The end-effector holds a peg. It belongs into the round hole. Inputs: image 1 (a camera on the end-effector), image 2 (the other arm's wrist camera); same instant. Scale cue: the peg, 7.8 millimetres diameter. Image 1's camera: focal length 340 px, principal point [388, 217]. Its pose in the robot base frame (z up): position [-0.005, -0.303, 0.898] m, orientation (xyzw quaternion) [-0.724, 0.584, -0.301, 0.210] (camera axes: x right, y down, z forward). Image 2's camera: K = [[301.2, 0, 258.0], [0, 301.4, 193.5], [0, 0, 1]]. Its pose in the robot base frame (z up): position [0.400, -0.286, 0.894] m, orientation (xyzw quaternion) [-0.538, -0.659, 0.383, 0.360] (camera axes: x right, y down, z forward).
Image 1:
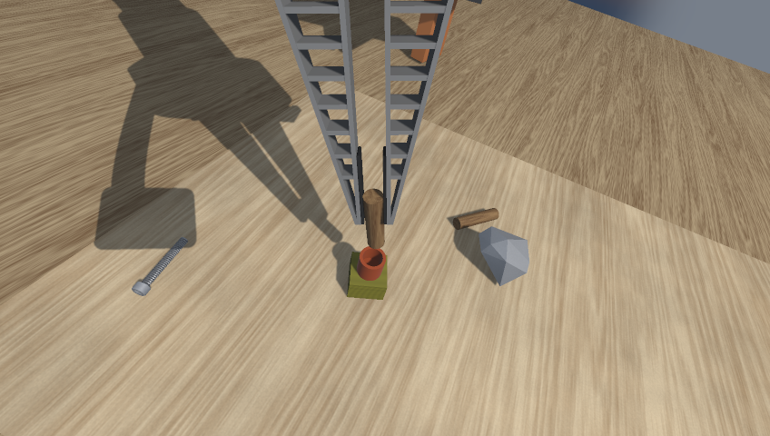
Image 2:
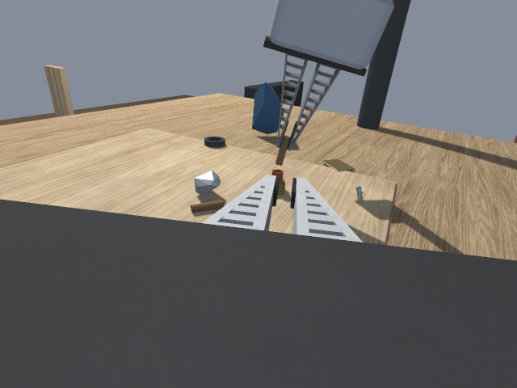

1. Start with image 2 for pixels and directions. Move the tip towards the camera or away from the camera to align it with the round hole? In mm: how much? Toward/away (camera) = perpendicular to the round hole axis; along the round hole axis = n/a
away, 3 mm
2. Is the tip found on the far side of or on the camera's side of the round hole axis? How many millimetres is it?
camera's side, 3 mm
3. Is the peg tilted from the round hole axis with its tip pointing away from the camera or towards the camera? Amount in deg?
towards, 1°
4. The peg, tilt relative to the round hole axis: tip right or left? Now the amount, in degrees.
left, 11°
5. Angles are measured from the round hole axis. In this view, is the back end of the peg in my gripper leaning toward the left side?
No
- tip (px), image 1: [376, 241]
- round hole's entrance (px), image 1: [372, 257]
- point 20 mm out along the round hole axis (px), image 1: [380, 233]
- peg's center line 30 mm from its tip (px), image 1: [373, 198]
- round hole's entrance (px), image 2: [277, 170]
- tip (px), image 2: [278, 164]
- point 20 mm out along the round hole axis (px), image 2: [279, 153]
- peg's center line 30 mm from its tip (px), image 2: [286, 137]
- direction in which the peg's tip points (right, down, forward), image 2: [-0.26, 0.90, 0.36]
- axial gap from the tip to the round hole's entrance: 9 mm
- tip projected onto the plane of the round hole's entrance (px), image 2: [277, 171]
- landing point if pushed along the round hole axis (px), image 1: [373, 251]
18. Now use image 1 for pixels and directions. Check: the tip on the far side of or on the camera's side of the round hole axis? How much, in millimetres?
far side, 3 mm
